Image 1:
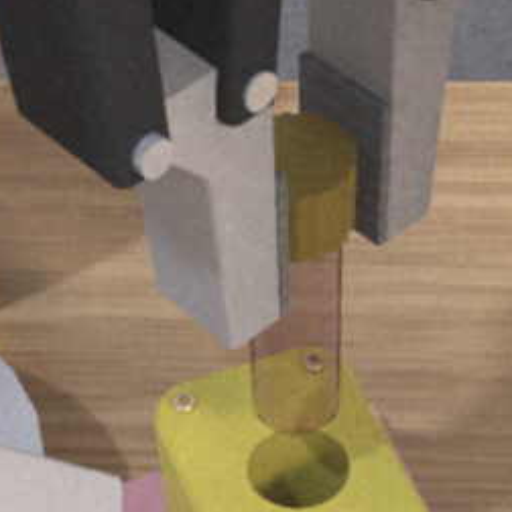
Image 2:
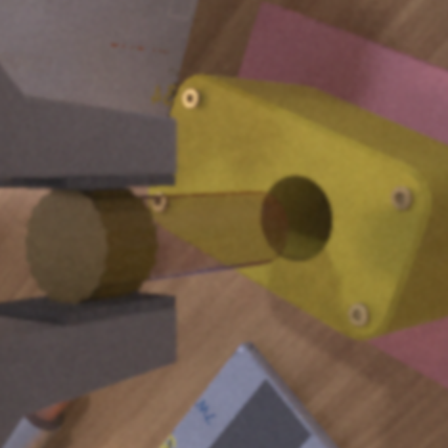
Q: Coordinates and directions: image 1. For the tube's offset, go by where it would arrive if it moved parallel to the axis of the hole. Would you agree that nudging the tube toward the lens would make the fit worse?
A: No

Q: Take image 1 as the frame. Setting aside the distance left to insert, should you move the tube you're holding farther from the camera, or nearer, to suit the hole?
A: Nearer

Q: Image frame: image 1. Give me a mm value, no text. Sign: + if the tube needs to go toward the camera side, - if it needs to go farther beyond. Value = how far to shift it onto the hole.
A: 2
